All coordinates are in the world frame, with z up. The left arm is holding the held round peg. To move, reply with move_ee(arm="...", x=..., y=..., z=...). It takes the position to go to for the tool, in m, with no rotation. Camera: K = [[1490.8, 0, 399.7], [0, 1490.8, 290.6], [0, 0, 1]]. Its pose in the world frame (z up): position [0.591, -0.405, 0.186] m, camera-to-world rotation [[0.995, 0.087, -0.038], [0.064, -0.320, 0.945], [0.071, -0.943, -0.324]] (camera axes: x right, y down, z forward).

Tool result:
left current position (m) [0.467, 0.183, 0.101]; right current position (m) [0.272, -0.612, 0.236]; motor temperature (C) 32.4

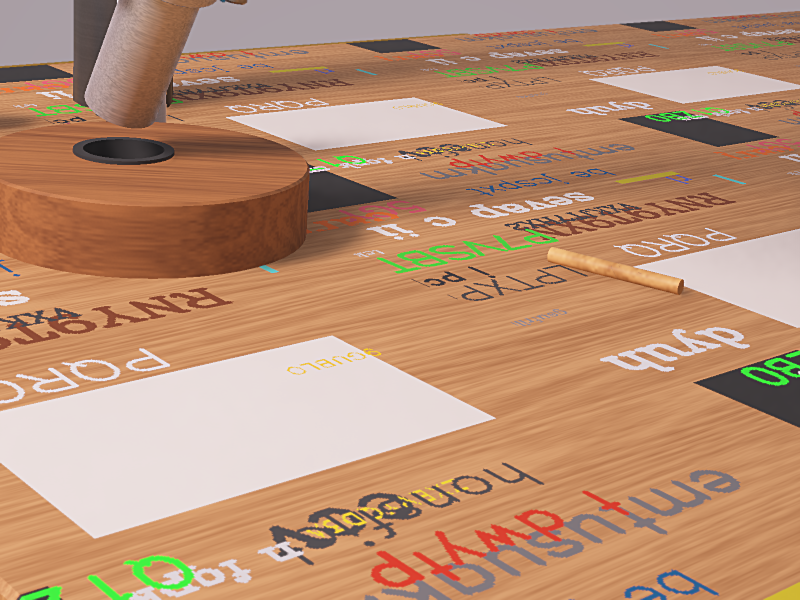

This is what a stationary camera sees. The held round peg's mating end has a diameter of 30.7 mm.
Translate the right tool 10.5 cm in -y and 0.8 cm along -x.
move_ee(arm="right", x=0.264, y=-0.717, z=0.236)
